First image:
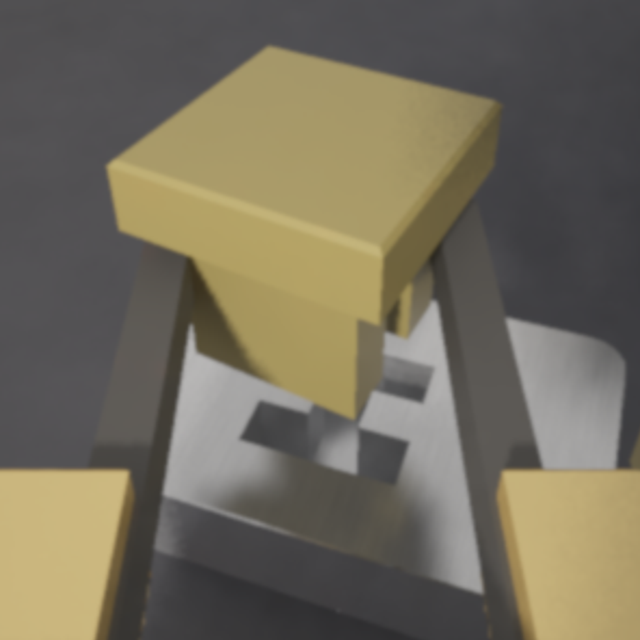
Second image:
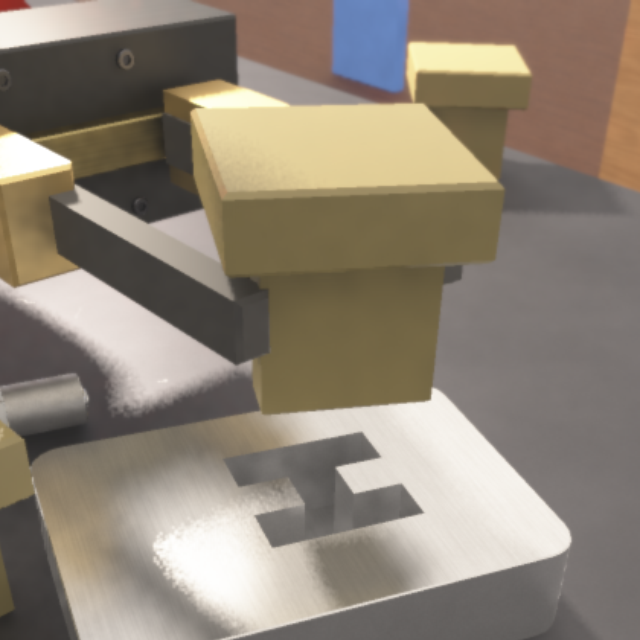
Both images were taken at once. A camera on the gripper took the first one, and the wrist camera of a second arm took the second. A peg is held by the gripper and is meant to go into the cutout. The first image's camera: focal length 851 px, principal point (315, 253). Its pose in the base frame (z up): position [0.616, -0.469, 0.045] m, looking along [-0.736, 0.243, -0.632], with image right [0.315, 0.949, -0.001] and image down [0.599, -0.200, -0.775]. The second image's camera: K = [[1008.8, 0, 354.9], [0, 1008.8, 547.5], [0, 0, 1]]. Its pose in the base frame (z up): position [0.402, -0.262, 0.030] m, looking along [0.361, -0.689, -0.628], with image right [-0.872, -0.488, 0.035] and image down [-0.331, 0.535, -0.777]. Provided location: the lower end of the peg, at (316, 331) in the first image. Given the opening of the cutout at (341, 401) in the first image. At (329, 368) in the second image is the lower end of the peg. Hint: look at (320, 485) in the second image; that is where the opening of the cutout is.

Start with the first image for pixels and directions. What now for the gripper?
Twist the peg 10 degrees counterclockwise, as seen from its back end. Shift the peg 5 mm right and 4 mm to the far side. Then slide it straight in.

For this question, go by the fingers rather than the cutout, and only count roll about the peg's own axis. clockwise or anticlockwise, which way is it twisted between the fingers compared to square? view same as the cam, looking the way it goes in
clockwise

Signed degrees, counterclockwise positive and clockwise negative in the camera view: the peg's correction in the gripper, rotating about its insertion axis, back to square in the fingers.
29°
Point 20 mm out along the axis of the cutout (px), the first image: (342, 338)
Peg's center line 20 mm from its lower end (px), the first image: (315, 254)
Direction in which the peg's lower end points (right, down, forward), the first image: [0.01, 0.78, 0.63]
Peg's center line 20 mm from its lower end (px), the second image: (332, 280)
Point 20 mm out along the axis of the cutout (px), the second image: (321, 408)
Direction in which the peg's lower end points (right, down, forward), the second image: [-0.04, 0.78, 0.63]
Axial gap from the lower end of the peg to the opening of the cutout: 26 mm
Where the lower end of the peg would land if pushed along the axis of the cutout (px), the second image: (327, 468)
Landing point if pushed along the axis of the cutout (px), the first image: (316, 415)
